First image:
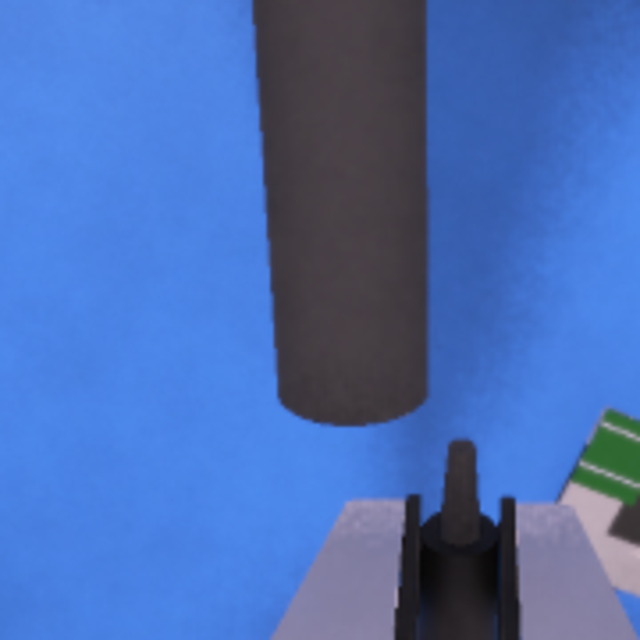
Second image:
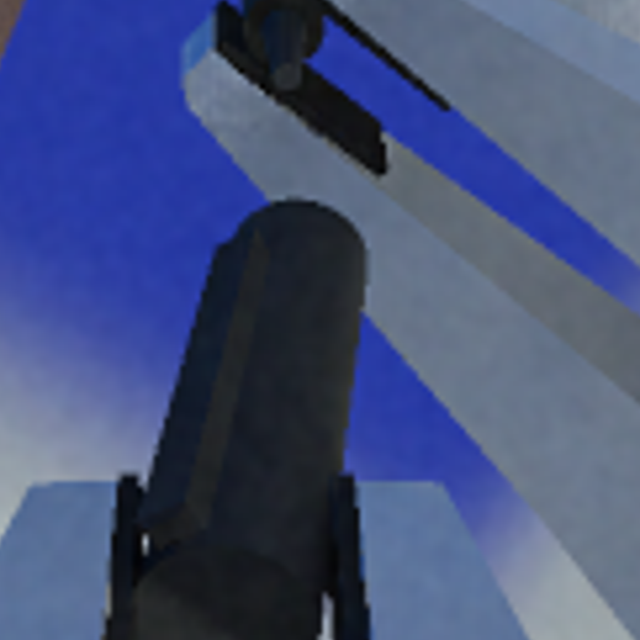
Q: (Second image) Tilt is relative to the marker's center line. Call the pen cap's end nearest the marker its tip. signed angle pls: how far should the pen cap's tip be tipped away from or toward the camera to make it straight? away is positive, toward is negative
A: -5°
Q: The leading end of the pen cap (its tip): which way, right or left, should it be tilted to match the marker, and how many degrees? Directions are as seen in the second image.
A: Left, 7°
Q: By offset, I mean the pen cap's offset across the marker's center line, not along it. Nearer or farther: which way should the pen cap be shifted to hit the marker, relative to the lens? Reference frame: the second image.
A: Nearer
